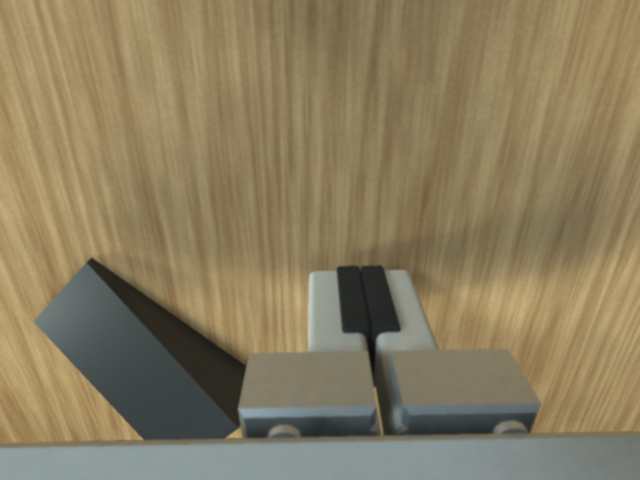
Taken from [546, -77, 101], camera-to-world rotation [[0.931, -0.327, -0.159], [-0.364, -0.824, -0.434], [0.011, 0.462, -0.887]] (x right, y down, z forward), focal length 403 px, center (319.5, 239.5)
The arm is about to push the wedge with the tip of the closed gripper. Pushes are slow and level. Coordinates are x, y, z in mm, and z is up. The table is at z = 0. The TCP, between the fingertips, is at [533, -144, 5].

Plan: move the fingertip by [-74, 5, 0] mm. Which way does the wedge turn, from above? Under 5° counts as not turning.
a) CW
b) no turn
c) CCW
c
